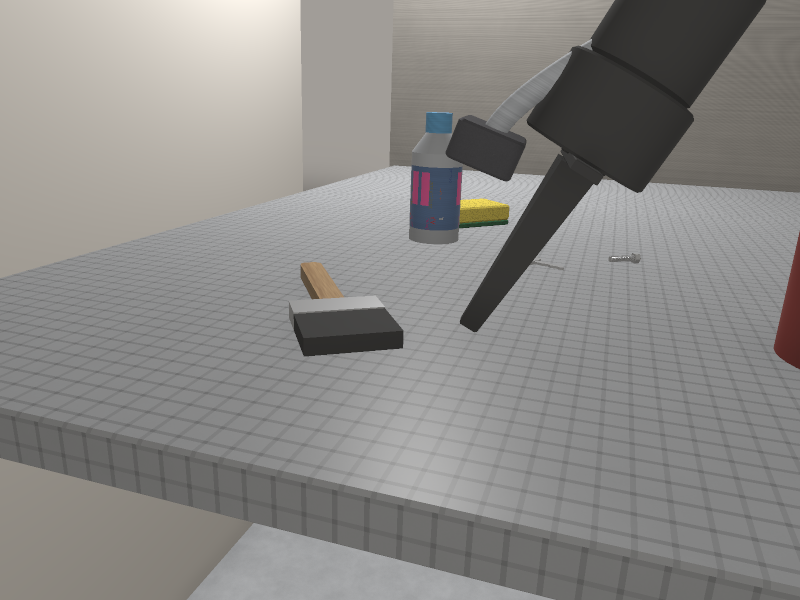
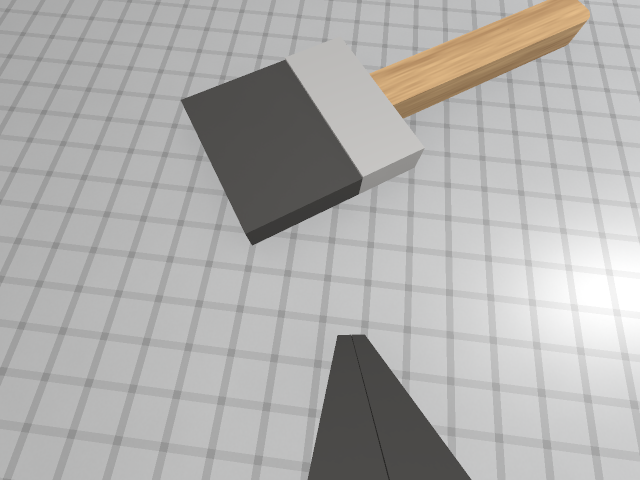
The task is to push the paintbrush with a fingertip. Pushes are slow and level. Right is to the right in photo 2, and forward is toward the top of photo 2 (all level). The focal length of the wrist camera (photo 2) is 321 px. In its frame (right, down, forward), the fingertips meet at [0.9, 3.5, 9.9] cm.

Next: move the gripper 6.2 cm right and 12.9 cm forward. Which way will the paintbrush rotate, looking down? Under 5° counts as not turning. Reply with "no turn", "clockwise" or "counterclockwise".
counterclockwise
